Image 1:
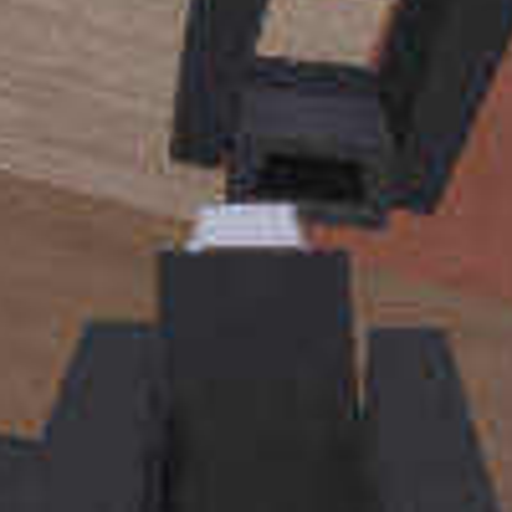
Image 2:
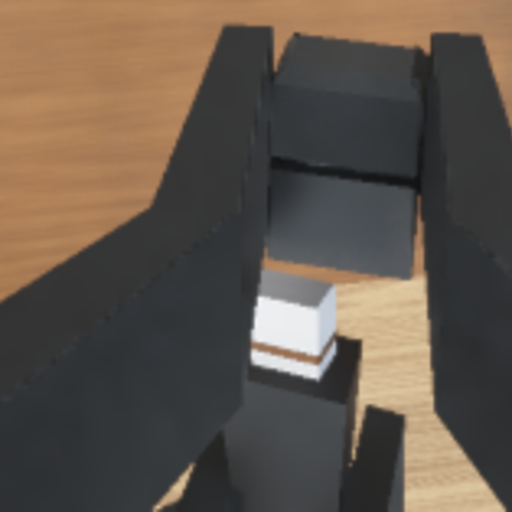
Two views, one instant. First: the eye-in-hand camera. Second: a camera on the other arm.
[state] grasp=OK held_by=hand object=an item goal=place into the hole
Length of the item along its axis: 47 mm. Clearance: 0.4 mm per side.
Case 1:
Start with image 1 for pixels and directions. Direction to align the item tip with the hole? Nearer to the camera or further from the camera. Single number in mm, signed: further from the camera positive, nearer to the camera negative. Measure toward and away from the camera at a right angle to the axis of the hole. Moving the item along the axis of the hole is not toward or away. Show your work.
Image 1: leading end at x=247, y=223, hole at x=310, y=182
Image 2: leading end at x=288, y=288, hole at x=343, y=238
Let g be the gap along the axis, d the offset away from image 1's camera, and s the offset to the right in image 1
s ≈ -6.5 mm
In image 1 it looks 3.1 mm out along the axis: 0.45 g + 0.89 d + 0.05 s = 3.1
In image 2 it looks 5.6 mm out along the axis: 0.75 g - 0.63 d + 0.2 s = 5.6
Solving: g = 8.7 mm, d = -0.6 mm
Answer: 0.6
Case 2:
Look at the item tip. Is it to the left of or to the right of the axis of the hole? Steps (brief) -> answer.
Leading end at x=247, y=223, hole at x=310, y=182
Gap along the axis ≈ 8.8 mm
Pushed straight in, it lands at x=246, y=182
Its miss has a component of 64.0 px to the left
Scale that way ≈ 9.79 px/mm
Offset = 64.0 / 9.79 = 6.5 mm
Answer: left
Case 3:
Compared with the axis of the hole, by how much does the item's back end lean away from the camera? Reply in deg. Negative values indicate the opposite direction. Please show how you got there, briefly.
Leading end at x=247, y=223
30 mm back along its center line: x=260, y=444
If it were straight, that would be at x=251, y=419
The difference has a component of 26.9 px further from the camera
At about 11.76 px/mm, that's 26.9 / 11.76 = 2.3 mm
Its back end leans asin(2.3 / 30) = 4° that way, so its leading end points nearer to the camera
Answer: 4
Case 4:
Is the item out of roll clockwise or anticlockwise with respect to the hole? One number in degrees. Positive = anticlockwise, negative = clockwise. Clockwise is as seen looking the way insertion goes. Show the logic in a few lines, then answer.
Across its leading end, its midline runs from x=194, y=224 to x=300, y=223
Matched to the hole, that would run from x=194, y=219 to x=300, y=227
So it's rolled about 6° anticlockwise
Answer: 6
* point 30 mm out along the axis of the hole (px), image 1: x=331, y=350
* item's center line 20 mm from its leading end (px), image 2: x=291, y=411
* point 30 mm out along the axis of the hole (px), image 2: x=333, y=443
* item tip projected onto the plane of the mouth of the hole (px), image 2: x=291, y=226
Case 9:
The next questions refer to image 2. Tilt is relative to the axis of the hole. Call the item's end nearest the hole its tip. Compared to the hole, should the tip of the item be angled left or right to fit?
Right.
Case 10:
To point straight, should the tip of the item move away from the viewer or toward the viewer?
away
